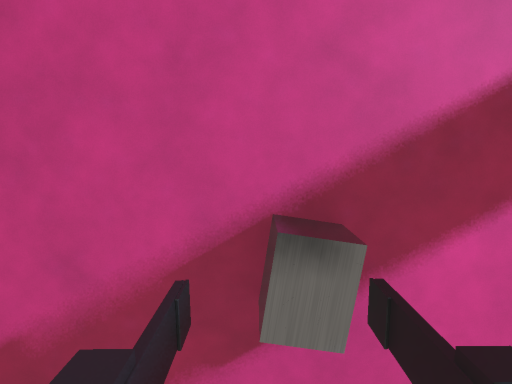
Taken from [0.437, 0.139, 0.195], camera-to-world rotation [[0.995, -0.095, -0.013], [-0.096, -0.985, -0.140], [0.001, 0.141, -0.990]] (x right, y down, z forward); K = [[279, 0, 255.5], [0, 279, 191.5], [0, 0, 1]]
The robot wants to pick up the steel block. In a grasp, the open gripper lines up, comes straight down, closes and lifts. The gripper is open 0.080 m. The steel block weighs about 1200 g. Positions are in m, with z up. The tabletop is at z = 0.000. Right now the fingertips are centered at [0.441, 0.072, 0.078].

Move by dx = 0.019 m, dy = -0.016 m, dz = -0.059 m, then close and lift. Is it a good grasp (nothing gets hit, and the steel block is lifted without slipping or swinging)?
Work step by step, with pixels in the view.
Open fingertips: [241, 274] and [361, 273]
Their height above the table: 0.019 m
Way in: clear.
The fingers overlap it by 0.027 m from their tips.
Width at the pads: 0.053 m
Once gripped, the pads press on it about 10° from head-on.
Weight: about 1200 g
Center of mass: [305, 277], 0.001 m horizontally from the middle of where it's gripped
The pads can hold that.
Answer: Yes

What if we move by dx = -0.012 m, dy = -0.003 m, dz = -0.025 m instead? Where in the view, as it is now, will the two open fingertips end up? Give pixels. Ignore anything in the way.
[179, 284] and [327, 283]

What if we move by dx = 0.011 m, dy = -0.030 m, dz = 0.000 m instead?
[221, 360] and [394, 359]

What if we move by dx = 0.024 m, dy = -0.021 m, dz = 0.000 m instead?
[248, 339] and [422, 338]

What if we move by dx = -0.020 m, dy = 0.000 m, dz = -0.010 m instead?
[154, 295] and [319, 293]

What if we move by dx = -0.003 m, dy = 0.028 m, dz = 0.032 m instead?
[146, 274] and [395, 272]
